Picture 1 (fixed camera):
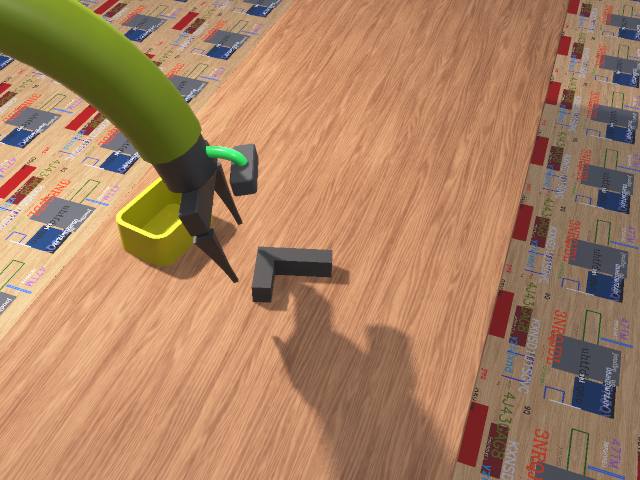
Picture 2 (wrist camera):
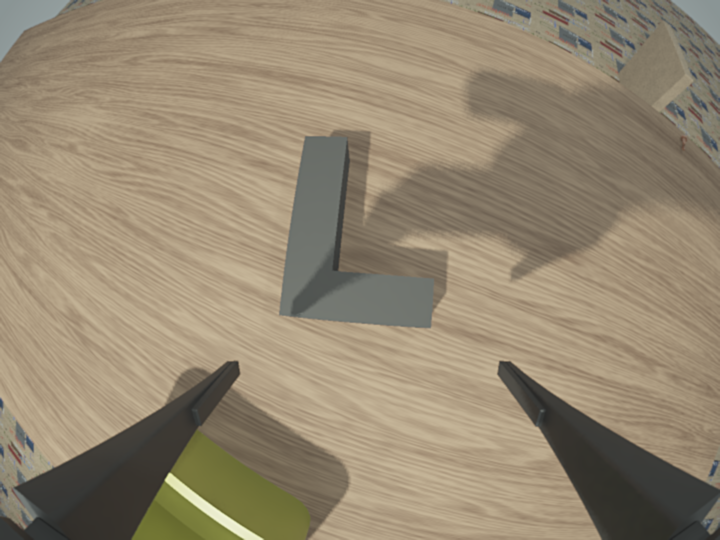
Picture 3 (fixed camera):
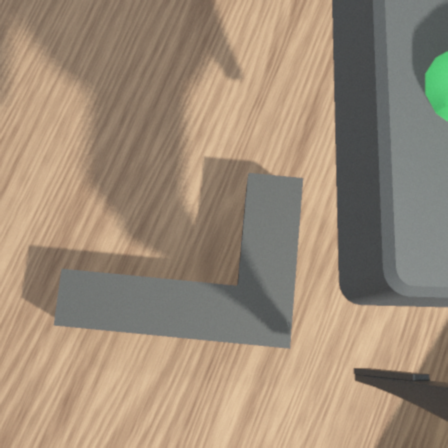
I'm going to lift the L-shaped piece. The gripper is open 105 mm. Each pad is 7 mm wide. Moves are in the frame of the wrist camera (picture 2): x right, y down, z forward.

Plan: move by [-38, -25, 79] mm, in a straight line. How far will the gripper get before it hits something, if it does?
About 48 mm
